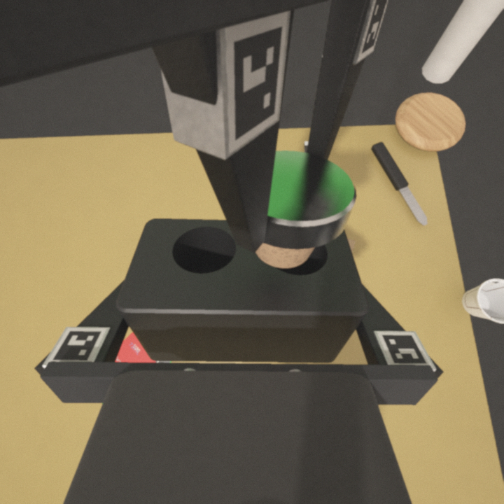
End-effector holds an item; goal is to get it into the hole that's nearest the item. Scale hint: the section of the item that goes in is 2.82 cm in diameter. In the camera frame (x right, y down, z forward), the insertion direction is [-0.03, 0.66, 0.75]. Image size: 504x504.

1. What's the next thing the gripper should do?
Shift the item 6.1 mm right and 12.5 mm to the far side. Then guide it straight in.
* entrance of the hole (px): (296, 250)
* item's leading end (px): (282, 245)
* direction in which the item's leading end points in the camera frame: [-0.03, 0.66, 0.75]
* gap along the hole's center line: 14.2 mm
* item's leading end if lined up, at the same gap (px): (301, 227)
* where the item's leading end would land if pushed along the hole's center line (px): (278, 268)
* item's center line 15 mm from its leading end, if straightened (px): (287, 217)
